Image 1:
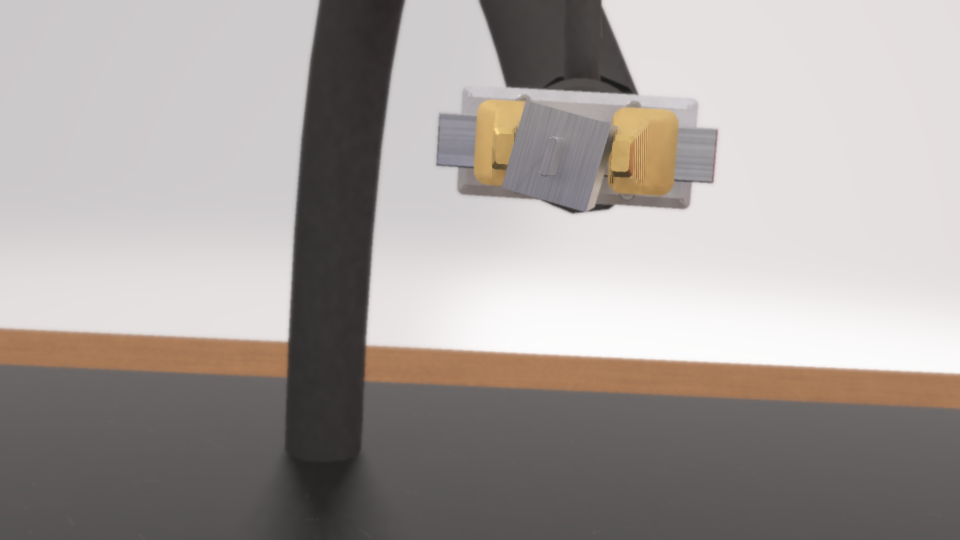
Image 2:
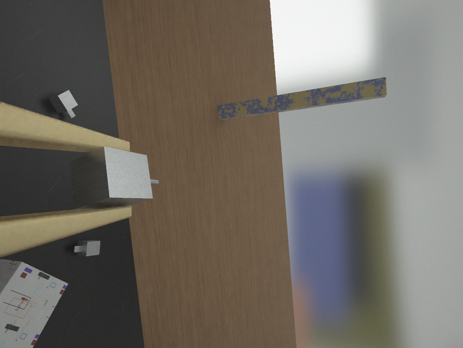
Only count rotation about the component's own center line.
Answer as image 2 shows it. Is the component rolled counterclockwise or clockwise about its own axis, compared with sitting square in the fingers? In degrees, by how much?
12° counterclockwise
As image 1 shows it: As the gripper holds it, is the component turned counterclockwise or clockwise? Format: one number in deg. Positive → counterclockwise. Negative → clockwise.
-12
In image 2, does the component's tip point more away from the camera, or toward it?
Away
